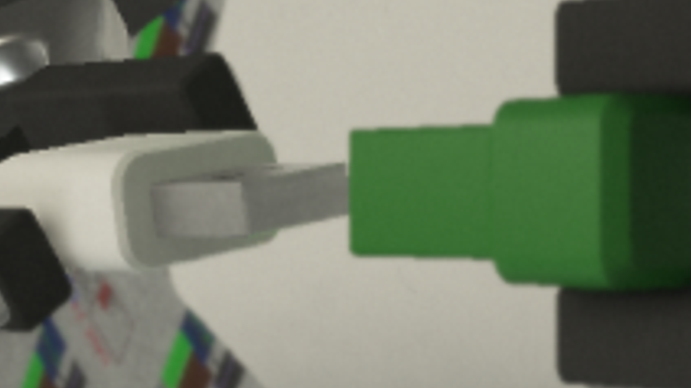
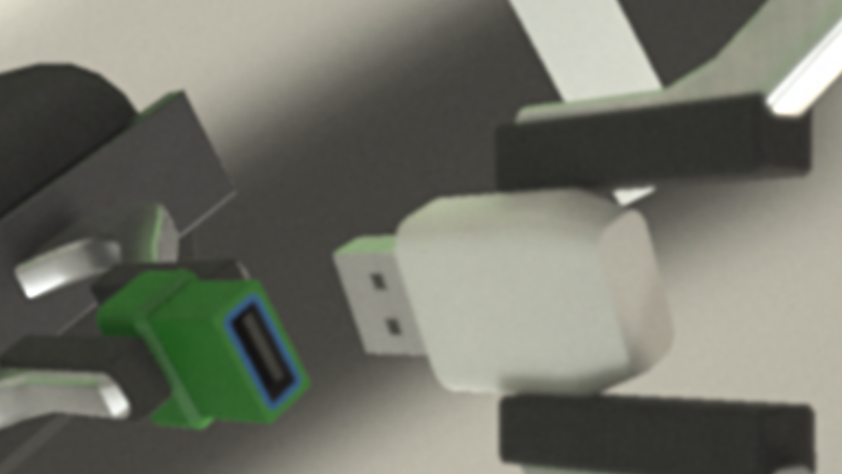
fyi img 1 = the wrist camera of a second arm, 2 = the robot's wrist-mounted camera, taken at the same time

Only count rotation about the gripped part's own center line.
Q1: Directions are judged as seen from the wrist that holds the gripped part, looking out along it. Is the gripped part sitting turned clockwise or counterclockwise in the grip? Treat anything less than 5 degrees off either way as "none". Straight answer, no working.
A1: Counterclockwise
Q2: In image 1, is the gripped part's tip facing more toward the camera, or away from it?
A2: Toward
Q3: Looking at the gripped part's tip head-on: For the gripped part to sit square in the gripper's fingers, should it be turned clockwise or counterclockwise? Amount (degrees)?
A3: Counterclockwise, 25 degrees
